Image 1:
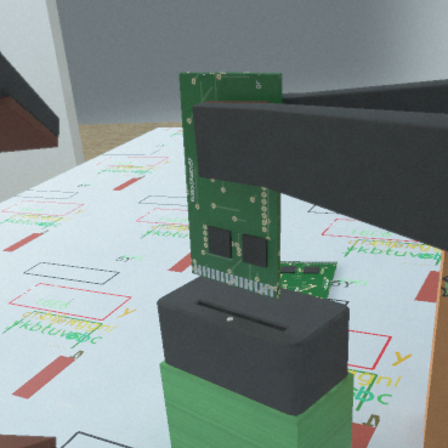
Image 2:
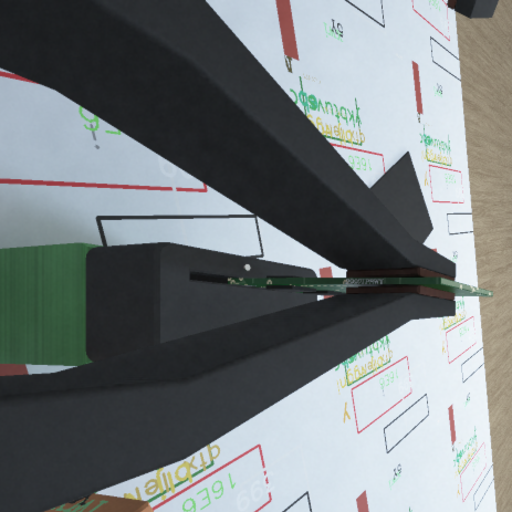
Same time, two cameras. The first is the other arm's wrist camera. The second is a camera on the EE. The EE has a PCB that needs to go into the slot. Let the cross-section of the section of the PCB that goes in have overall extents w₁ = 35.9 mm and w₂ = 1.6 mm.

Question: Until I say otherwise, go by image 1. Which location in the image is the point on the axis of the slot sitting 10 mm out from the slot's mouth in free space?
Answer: (237, 287)

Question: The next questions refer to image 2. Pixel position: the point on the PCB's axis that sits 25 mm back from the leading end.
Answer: (345, 287)

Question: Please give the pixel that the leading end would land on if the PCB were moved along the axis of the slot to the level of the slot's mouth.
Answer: (254, 288)

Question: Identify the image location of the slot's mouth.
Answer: (246, 282)

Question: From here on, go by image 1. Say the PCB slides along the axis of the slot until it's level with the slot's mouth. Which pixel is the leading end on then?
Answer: (235, 310)

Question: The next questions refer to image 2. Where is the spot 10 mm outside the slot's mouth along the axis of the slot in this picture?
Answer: (272, 281)

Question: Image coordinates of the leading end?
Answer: (278, 287)

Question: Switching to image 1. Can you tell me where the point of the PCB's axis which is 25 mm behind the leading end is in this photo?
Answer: (231, 211)

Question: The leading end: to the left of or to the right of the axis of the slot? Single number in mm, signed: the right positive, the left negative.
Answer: -1

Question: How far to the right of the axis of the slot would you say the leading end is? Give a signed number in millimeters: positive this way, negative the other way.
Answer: -1

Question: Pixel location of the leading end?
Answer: (233, 284)

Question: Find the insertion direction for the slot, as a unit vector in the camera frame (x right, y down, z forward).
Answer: [0.15, 0.86, 0.49]

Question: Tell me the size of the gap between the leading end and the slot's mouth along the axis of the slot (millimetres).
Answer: 9 mm

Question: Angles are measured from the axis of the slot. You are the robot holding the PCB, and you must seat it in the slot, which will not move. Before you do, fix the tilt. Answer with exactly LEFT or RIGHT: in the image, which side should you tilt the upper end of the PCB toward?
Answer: LEFT

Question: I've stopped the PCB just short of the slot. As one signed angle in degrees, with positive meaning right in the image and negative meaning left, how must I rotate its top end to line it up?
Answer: -2°

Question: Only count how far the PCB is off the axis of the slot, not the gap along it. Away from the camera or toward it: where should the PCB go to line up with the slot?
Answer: Toward it

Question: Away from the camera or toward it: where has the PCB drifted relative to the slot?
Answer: Away from it

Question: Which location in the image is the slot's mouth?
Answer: (238, 314)

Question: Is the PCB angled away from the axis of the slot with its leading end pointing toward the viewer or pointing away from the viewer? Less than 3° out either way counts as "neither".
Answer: neither

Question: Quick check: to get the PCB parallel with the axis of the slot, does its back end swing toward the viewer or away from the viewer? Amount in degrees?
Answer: 0°

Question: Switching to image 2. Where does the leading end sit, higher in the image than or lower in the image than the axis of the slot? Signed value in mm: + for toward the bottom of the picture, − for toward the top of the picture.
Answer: +2

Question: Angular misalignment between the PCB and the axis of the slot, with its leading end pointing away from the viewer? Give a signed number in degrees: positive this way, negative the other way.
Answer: +1
